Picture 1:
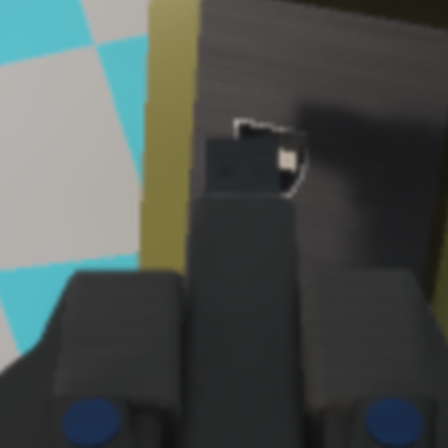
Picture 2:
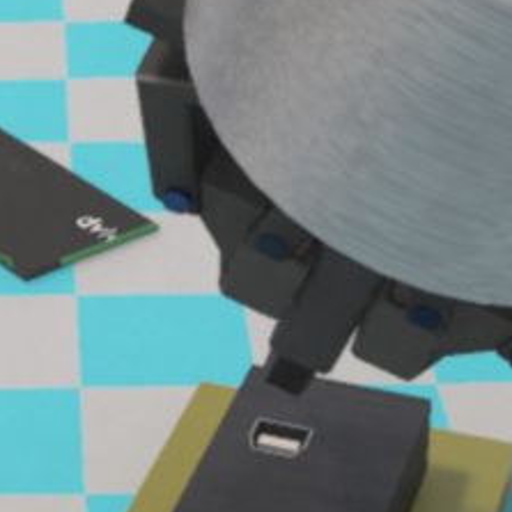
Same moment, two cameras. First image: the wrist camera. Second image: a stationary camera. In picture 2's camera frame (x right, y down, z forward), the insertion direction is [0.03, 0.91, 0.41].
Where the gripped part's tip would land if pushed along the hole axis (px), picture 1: x=271, y=130
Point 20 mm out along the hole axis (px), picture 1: x=207, y=225
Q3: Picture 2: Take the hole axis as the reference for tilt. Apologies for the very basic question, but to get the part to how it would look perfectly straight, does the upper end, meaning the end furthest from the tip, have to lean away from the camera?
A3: Yes
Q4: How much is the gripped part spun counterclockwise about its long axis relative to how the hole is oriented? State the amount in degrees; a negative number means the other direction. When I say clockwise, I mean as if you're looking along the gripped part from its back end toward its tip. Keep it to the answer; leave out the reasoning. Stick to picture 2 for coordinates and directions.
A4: 1
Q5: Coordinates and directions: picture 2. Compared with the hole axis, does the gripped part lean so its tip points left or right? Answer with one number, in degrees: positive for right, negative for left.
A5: -15
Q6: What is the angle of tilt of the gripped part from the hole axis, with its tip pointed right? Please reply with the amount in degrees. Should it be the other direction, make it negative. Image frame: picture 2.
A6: -15
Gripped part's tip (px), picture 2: x=287, y=373
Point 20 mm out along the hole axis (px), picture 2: x=282, y=333
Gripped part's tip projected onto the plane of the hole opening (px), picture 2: x=285, y=425
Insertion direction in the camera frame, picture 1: [0.35, -0.39, 0.85]
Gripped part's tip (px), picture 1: x=242, y=160
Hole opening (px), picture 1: x=268, y=159
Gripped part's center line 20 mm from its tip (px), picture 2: x=323, y=307
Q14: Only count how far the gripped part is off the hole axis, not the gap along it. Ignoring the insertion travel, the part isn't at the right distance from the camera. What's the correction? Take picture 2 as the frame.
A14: Bring it closer to the camera.
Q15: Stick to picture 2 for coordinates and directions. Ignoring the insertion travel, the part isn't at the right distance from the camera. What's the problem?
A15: It's too far from the camera.
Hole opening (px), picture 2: x=278, y=438
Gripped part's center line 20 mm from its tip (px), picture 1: x=242, y=294
